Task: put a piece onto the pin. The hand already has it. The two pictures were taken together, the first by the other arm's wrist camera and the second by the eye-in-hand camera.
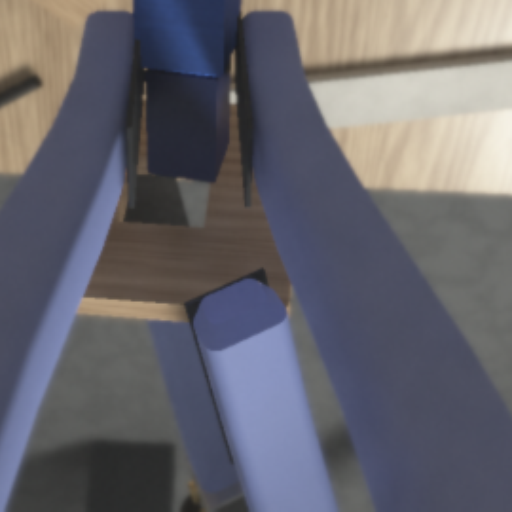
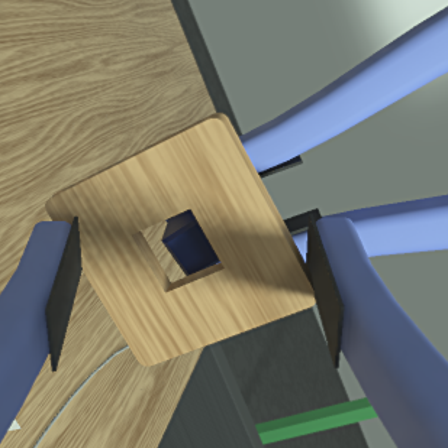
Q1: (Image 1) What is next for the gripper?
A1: Tilt the piece's back end 3° left and 12° toward the camera, pivoting on its leading end. Roll it 6° counterclockwise, as seen from its back end. Shift the piece 3.6 mm right. Then guide it straight on.
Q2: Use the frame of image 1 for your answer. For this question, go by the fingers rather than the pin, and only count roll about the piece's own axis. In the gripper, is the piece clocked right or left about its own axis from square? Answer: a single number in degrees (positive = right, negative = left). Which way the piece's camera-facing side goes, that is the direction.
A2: -29
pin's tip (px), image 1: [189, 162]
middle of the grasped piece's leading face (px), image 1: [166, 190]
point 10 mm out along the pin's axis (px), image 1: [189, 215]
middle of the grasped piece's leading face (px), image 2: [183, 242]
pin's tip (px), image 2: [195, 249]
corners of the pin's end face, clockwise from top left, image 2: [166, 243], [201, 221], [224, 254], [190, 276]
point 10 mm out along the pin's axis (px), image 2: [193, 264]
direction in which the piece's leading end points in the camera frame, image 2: [0.23, -0.34, 0.91]
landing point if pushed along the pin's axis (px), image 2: [185, 234]
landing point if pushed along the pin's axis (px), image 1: [165, 159]
